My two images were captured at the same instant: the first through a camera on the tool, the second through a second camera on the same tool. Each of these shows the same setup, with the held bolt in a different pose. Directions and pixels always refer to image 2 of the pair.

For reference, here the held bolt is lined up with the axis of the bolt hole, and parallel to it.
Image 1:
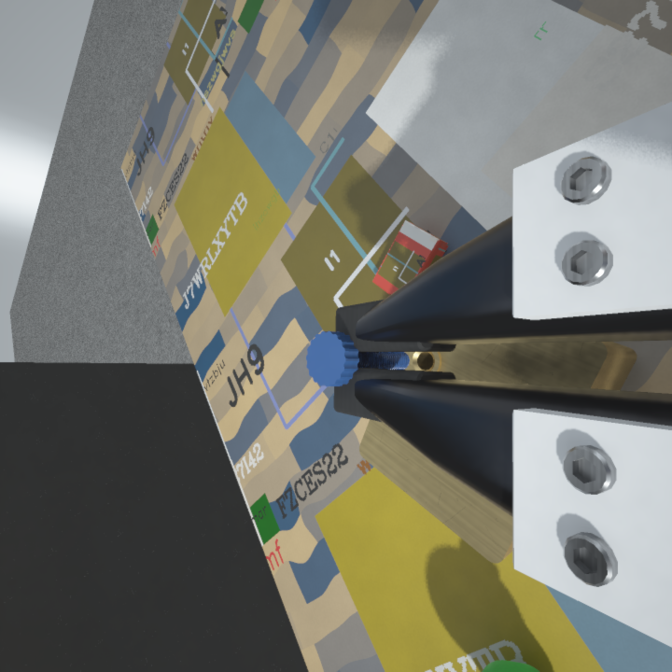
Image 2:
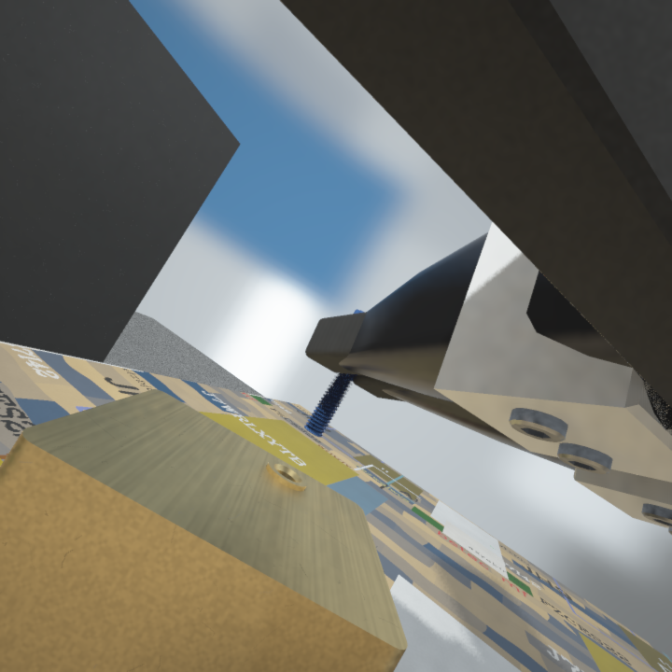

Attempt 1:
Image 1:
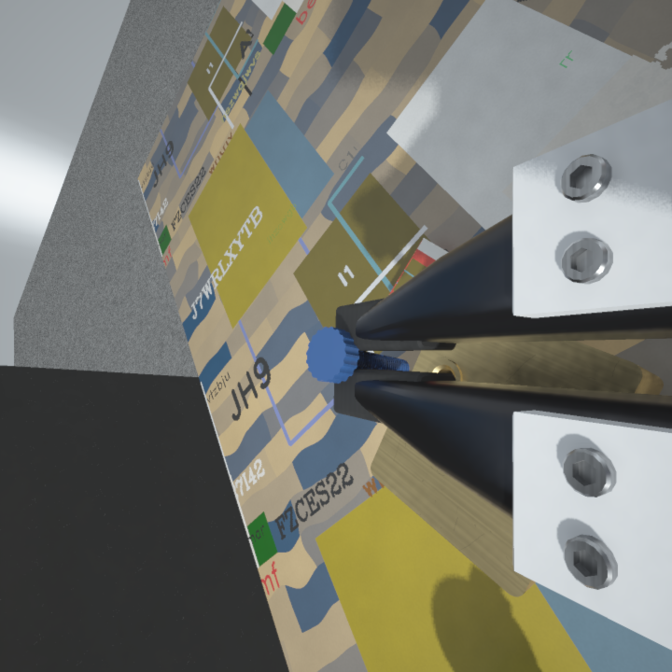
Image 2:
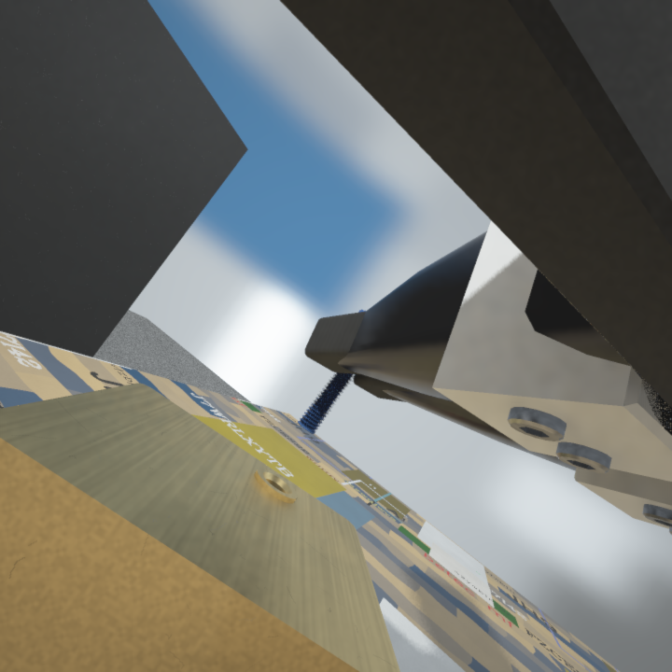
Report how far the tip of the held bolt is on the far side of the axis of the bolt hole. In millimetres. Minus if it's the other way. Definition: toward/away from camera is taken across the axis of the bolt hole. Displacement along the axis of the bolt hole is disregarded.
5.8

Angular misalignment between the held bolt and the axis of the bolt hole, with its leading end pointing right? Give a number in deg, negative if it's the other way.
-2

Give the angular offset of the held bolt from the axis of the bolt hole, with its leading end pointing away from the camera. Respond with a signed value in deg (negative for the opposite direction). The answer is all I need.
-1

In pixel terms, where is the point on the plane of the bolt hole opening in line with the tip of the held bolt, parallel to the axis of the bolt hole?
(275,472)

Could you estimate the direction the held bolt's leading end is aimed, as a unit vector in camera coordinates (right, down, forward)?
[-0.59, 0.80, -0.10]

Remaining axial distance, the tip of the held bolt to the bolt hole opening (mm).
11.8 mm

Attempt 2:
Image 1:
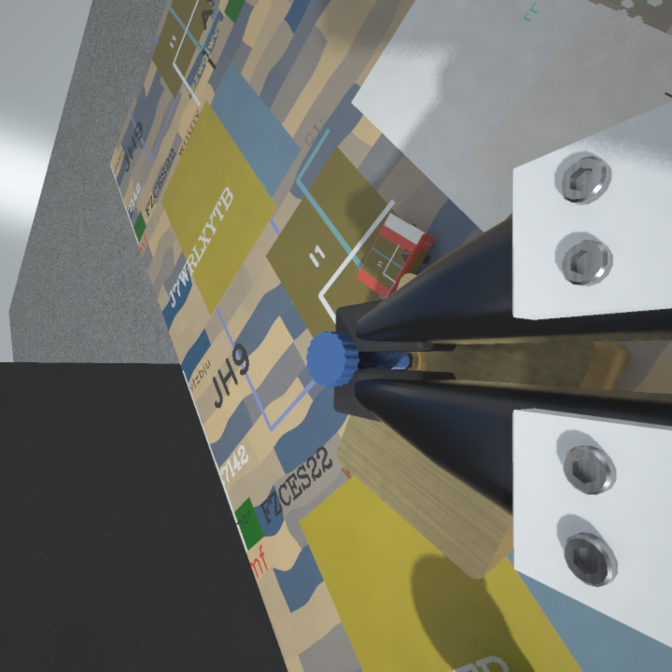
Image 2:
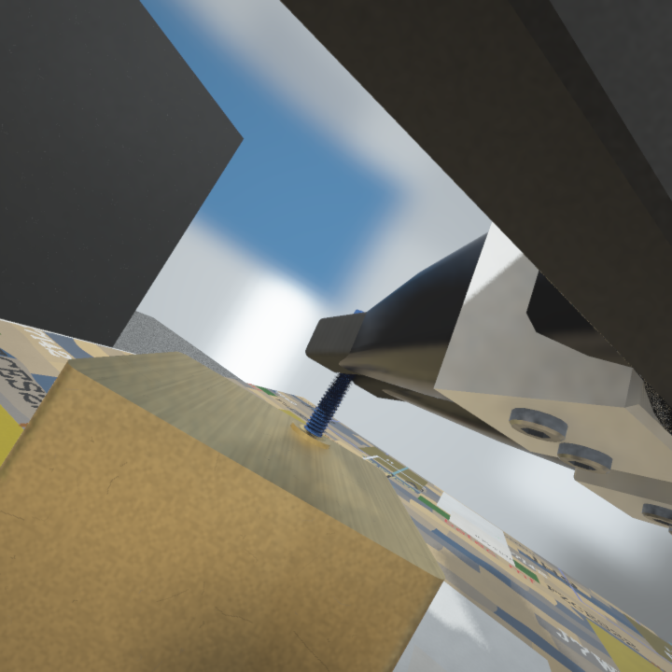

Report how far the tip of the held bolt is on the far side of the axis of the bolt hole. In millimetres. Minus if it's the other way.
-0.1

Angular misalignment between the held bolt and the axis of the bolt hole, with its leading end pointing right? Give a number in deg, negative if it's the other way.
0

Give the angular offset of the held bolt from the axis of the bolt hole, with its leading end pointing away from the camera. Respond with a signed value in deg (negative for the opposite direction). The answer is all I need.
0

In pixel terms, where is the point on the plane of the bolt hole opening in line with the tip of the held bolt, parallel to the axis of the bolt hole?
(312,432)

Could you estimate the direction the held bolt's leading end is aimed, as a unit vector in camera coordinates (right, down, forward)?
[-0.51, 0.86, -0.05]

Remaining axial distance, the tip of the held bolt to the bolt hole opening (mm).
0.2 mm

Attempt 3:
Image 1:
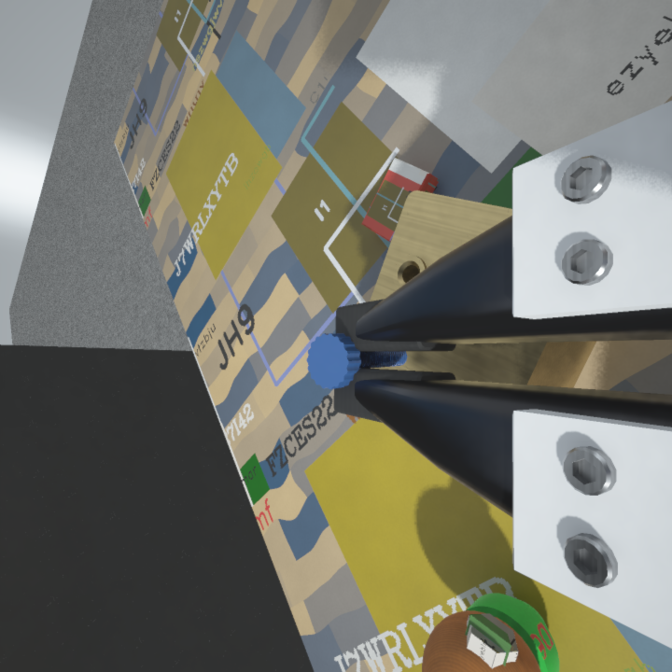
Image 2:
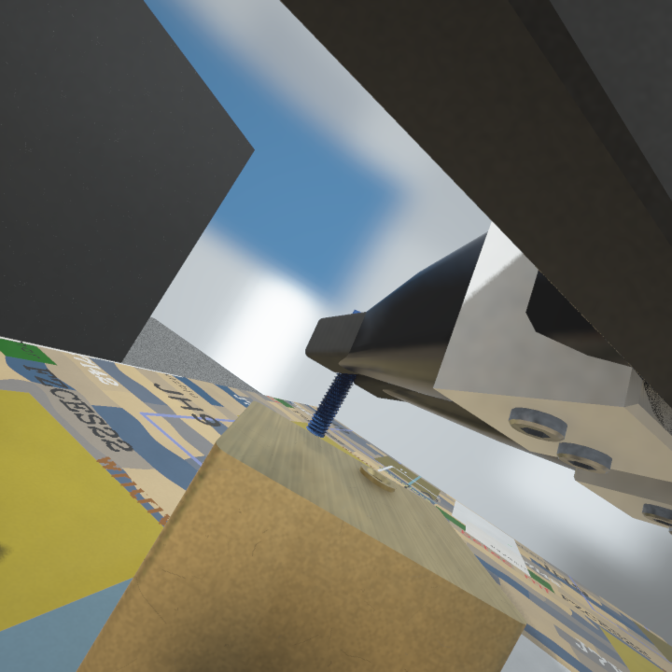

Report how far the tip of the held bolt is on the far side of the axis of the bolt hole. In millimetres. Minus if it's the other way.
-13.3

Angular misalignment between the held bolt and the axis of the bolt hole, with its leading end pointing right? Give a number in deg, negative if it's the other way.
1

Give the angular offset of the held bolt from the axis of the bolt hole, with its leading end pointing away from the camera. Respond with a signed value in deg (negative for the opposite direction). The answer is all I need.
4

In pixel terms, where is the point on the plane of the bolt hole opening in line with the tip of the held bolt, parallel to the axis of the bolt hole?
(308,443)

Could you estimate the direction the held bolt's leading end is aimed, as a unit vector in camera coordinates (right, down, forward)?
[-0.49, 0.87, 0.01]

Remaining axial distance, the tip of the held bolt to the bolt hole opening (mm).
3.0 mm

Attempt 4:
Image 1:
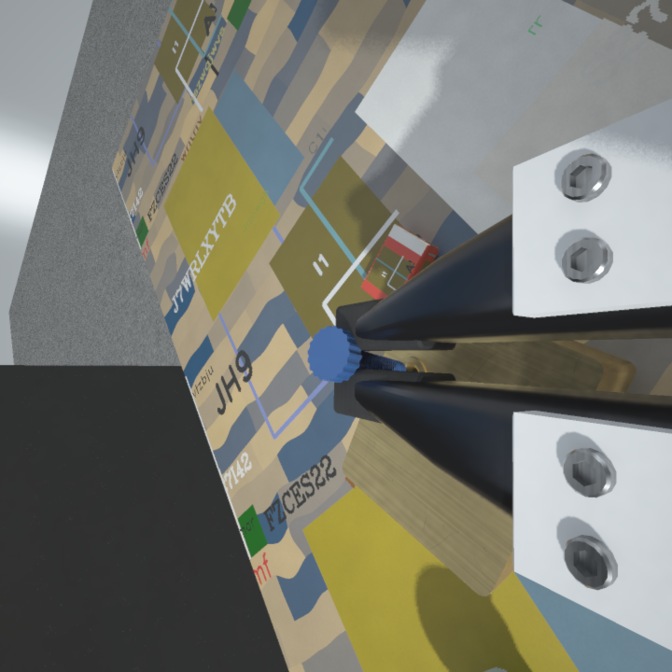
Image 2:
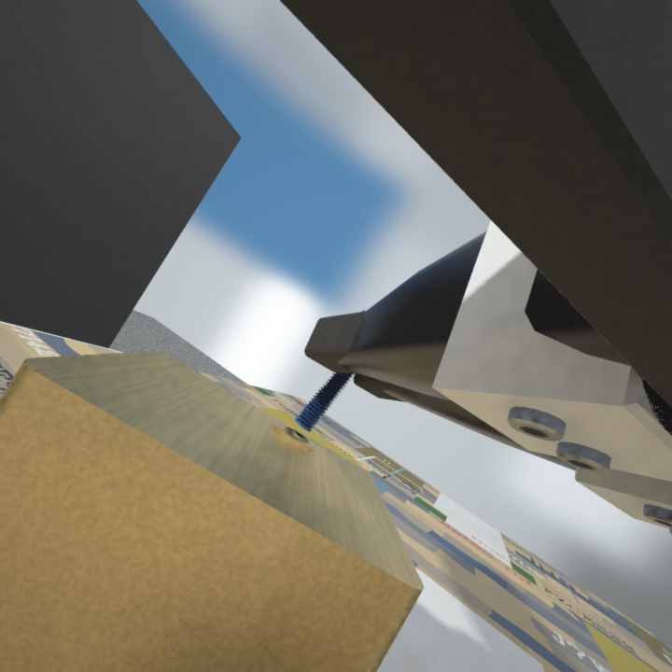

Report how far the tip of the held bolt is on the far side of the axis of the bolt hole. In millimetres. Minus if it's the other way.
2.3

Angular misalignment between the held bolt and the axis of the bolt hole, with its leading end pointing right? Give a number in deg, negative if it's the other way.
-8

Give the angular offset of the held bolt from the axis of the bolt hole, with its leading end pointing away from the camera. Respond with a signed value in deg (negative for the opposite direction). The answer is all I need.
-1

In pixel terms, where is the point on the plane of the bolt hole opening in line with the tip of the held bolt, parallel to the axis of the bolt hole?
(297,433)

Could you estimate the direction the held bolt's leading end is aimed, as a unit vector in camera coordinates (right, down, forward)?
[-0.63, 0.77, -0.06]

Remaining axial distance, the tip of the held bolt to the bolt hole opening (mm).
2.0 mm
